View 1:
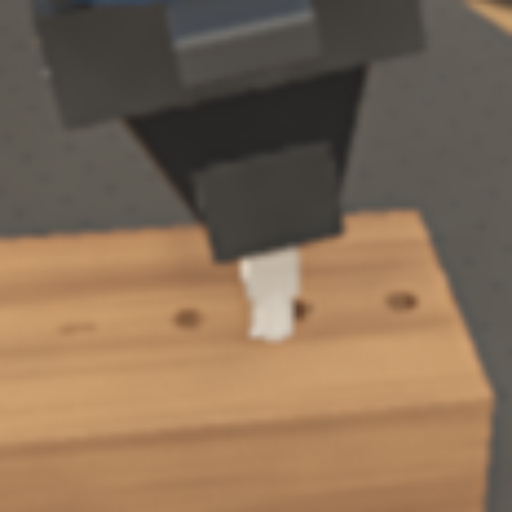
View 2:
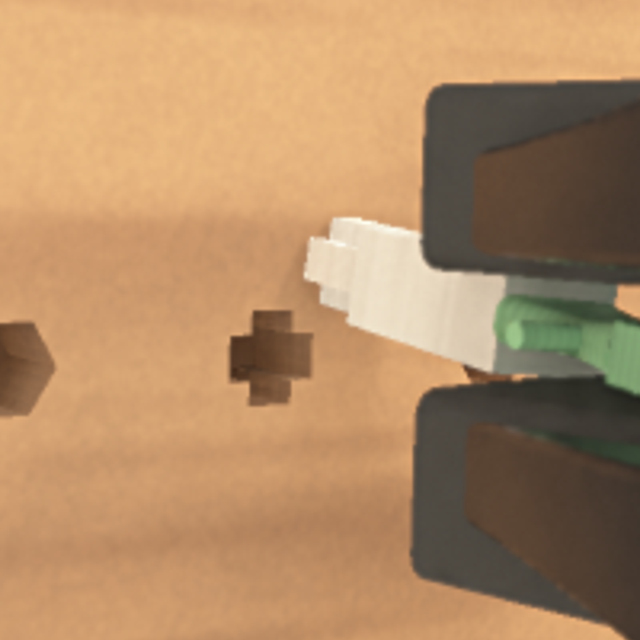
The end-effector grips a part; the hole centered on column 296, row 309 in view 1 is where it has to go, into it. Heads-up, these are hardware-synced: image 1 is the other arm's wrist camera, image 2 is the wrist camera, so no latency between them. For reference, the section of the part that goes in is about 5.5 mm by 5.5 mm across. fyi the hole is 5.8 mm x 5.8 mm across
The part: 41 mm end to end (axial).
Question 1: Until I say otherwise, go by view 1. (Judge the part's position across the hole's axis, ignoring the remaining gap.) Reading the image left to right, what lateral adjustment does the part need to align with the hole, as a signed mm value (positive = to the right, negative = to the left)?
+3.7 mm
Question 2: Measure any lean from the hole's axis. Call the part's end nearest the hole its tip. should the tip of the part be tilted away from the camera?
yes
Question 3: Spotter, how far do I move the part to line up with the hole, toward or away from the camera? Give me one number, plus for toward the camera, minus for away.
-6.6 mm
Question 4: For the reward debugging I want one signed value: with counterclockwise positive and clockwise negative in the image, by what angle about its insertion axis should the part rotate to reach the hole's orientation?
5°
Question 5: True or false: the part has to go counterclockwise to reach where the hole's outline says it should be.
True.
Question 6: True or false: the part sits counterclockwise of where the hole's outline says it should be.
False.
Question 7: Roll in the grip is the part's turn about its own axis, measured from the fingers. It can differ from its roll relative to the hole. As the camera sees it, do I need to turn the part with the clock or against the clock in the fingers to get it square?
against
